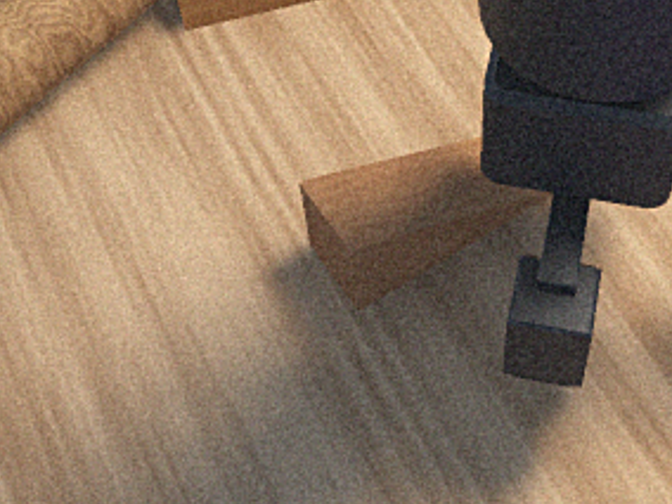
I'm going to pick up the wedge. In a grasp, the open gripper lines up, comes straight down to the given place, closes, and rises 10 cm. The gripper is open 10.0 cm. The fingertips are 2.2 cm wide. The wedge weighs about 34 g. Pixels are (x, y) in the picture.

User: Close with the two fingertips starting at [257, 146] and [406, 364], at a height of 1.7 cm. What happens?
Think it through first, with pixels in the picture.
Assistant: Way in: clear.
The fingers overlap it by 2.2 cm from their tips.
Width at the pads: 3.1 cm
Once gripped, the pads press on it head-on.
Weight: about 34 g
Center of mass: [403, 215], 2.7 cm horizontally from the middle of where it's gripped
The pads can hold that.
Answer: It's held firmly, and lifts cleanly.
